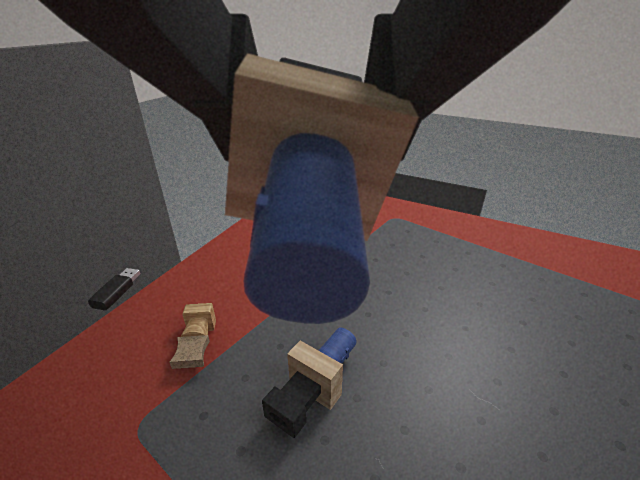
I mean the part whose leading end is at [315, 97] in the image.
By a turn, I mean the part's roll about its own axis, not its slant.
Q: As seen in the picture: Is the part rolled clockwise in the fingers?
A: yes
